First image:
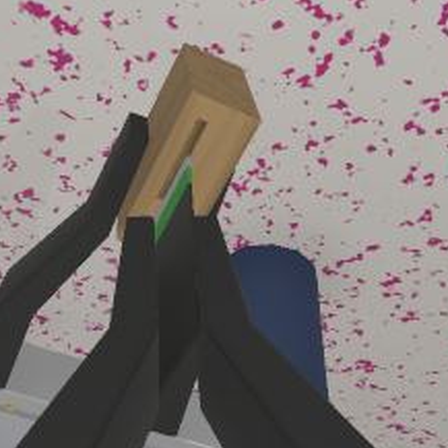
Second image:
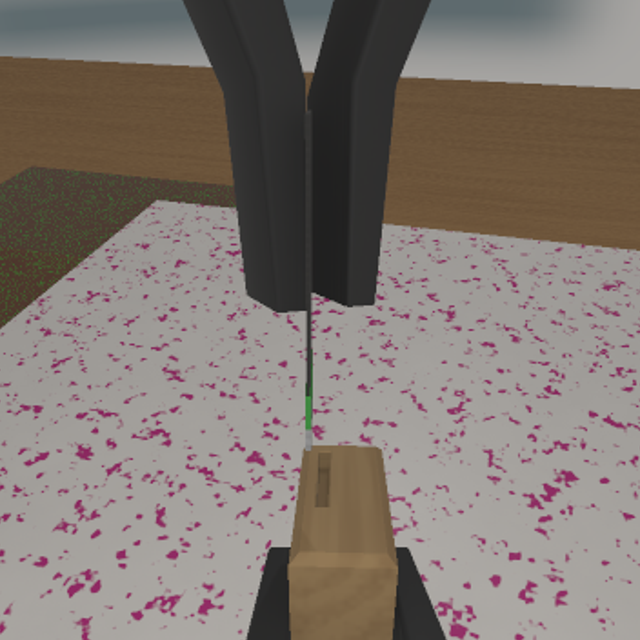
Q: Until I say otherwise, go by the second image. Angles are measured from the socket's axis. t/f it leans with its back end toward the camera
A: true
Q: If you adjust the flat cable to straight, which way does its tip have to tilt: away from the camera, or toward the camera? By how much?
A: Toward the camera, 3.9 degrees
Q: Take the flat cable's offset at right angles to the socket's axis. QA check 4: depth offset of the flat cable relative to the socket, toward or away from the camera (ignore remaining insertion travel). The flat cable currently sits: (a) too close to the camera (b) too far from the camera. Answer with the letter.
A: a
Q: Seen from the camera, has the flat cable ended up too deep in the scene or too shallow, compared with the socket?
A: Too shallow
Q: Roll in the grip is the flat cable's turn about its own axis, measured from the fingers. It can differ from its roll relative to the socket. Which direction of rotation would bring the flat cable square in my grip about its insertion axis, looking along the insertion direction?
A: Counterclockwise
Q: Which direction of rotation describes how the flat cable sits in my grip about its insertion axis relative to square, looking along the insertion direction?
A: Clockwise
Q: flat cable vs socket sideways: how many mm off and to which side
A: 2.7 mm, left
